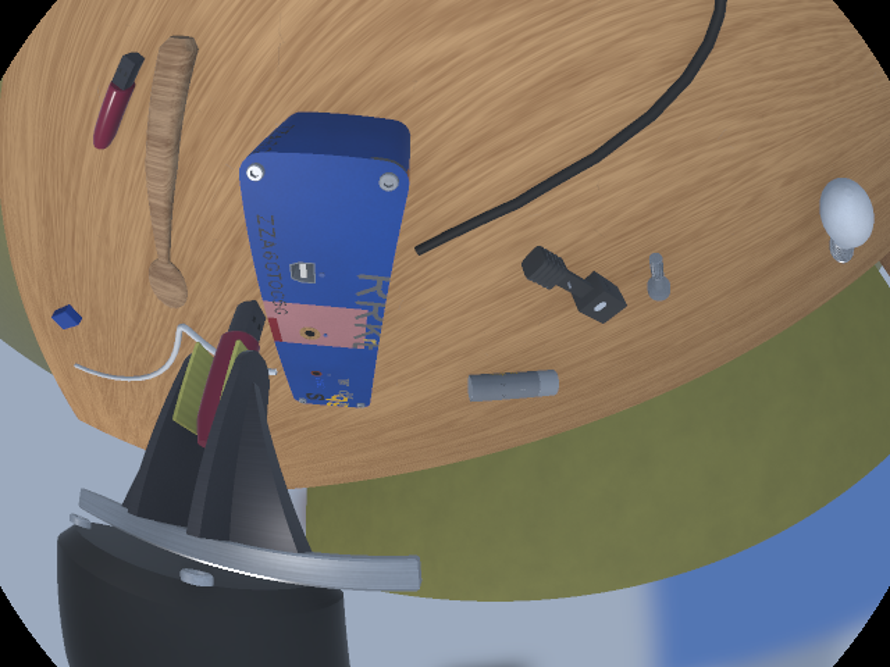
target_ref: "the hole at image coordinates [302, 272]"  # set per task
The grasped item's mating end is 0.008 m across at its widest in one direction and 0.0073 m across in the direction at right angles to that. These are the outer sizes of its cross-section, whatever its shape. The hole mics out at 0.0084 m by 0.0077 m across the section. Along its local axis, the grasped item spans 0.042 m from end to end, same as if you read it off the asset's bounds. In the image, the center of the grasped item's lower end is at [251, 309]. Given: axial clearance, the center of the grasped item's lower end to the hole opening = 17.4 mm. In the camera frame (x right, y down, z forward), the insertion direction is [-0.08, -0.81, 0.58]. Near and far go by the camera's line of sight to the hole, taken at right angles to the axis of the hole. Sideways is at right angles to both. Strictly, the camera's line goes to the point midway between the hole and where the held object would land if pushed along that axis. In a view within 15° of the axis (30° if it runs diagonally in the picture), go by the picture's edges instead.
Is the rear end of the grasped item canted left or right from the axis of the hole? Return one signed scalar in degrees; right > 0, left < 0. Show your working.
Leading end at [251, 309]
10 mm back along its center line: [242, 336]
If it were straight, that would be at [242, 337]
The difference has a component of 0.1 px right
At about 3.36 px/mm, that's 0.1 / 3.36 = 0.0 mm
Its rear end leans asin(0.0 / 10) = 0° that way
Final answer: 0
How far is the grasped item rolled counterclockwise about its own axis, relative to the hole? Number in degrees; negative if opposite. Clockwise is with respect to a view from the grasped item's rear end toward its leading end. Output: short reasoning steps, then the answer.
Across its leading end, its midline runs from [241, 310] to [261, 308]
Matched to the hole, that would run from [240, 308] to [262, 310]
So it's rolled about 13° counterclockwise
Final answer: 13
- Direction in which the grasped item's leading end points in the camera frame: [-0.11, -0.79, 0.61]
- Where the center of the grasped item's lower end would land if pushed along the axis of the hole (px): [266, 269]
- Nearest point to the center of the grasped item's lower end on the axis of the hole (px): [290, 313]
